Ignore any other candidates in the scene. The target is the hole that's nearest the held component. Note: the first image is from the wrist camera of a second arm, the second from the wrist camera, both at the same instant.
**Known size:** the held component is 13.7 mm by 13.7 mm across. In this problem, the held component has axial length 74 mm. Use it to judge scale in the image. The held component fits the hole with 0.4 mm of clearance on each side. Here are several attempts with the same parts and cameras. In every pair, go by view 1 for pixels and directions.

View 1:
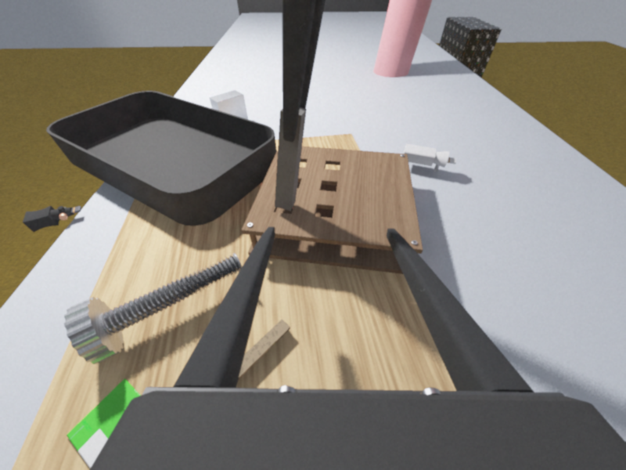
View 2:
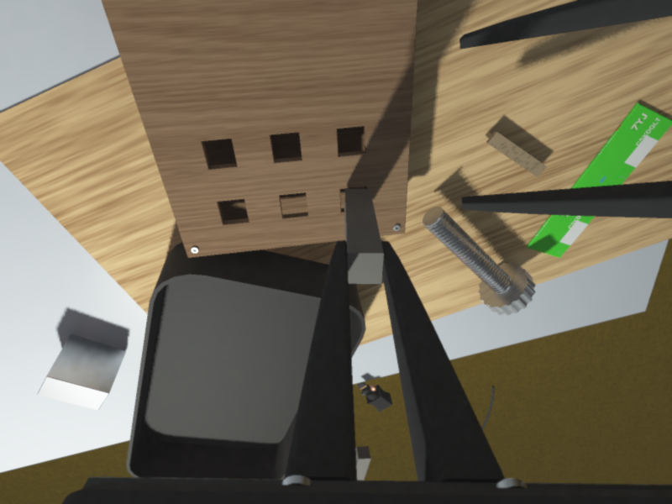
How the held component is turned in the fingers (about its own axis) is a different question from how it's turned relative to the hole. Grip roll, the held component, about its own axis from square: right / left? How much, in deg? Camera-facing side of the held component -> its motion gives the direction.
0.0 degrees

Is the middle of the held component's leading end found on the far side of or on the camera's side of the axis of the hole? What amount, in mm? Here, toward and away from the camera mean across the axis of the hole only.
Camera's side, 1.6 mm

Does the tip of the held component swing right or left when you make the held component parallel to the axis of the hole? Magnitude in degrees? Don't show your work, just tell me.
Right, 9.1 degrees

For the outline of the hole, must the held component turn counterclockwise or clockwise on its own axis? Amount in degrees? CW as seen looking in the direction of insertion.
Counterclockwise, 4.3 degrees
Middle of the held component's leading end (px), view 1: (285, 204)
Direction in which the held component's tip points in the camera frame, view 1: [-0.14, 0.73, 0.66]

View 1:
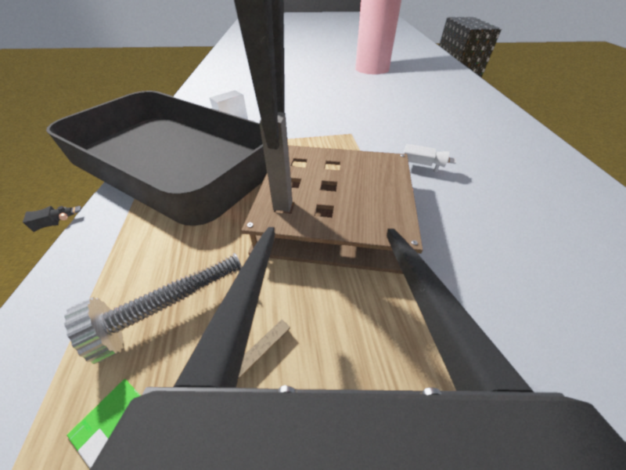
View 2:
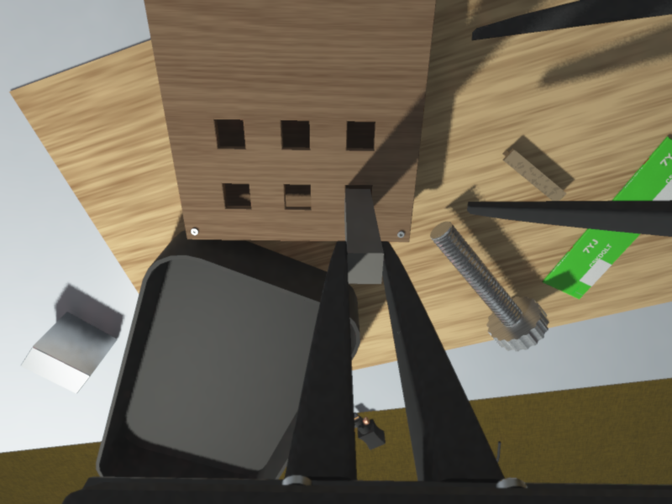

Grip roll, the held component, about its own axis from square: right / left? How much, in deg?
0.0 degrees

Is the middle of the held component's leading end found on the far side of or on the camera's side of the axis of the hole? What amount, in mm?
Far side, 1.1 mm

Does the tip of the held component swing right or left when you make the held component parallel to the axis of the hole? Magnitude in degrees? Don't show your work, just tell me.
0.0 degrees

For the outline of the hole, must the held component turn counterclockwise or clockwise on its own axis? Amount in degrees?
0.0 degrees
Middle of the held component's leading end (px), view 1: (283, 205)
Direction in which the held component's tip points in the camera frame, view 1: [0.00, 0.67, 0.74]
